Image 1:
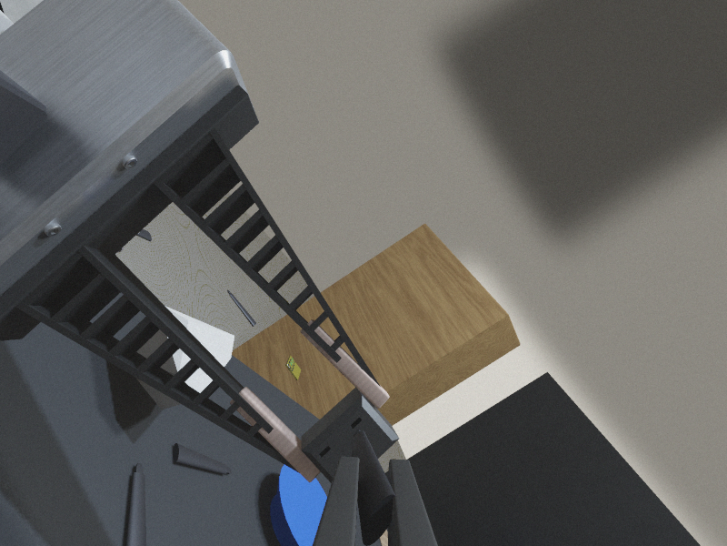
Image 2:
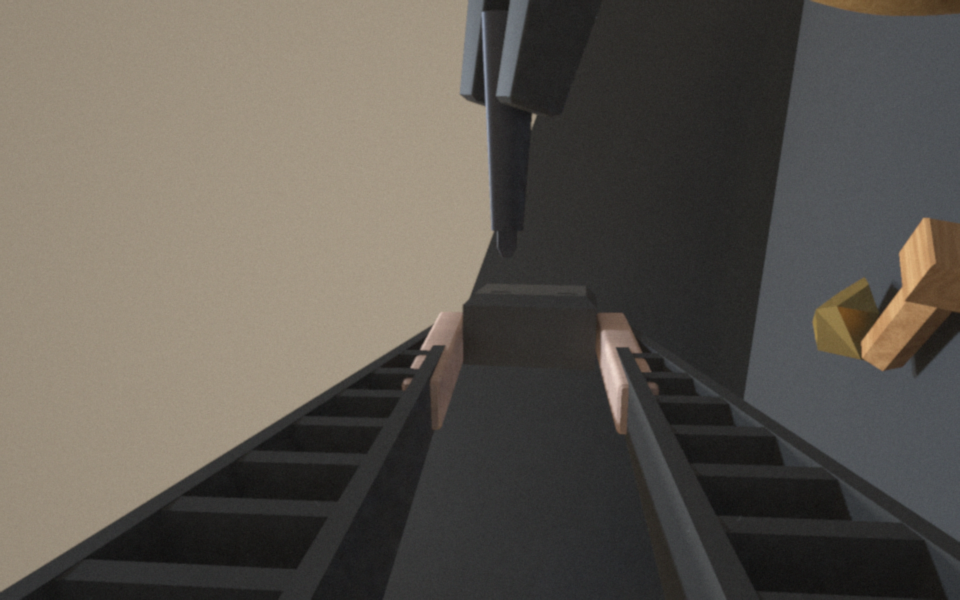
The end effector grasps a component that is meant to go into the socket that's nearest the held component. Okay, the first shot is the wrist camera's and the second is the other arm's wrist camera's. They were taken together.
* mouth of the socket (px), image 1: (355, 423)
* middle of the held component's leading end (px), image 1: (355, 433)
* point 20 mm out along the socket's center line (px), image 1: (364, 445)
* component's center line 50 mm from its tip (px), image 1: (378, 516)
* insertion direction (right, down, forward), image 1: [-0.15, 0.01, 0.99]
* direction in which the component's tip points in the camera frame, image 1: [-0.12, 0.02, 0.99]
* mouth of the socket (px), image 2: (501, 292)
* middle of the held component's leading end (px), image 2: (506, 257)
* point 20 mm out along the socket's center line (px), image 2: (501, 203)
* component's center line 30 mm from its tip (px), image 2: (509, 119)
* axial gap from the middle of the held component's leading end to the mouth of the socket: 8.0 mm
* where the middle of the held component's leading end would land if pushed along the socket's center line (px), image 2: (506, 292)
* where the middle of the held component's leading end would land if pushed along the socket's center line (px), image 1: (352, 424)
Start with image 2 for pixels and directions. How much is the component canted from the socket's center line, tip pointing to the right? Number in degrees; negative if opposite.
-1
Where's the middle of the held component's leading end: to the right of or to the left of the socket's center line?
right
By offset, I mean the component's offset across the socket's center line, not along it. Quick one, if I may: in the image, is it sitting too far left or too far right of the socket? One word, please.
right
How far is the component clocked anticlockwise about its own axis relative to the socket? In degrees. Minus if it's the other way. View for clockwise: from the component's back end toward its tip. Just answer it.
17
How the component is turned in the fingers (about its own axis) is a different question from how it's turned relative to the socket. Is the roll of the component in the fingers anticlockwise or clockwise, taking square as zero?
clockwise
